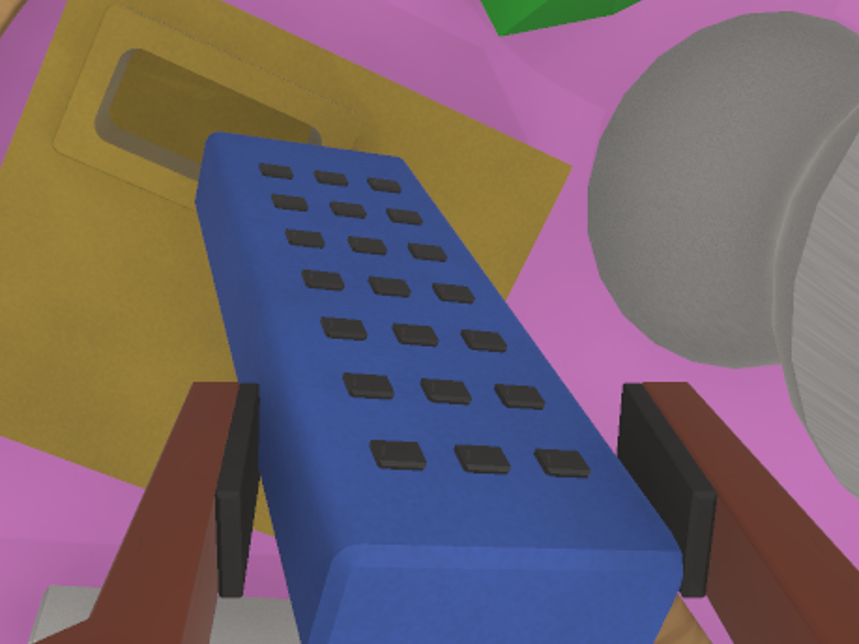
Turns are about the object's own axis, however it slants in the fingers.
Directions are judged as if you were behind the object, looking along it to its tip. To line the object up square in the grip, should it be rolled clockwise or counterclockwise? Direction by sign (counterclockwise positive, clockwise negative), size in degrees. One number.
13

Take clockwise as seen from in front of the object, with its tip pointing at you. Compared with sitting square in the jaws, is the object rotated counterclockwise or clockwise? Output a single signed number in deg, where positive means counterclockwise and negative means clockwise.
13

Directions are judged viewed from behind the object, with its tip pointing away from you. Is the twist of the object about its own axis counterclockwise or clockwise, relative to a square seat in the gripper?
clockwise
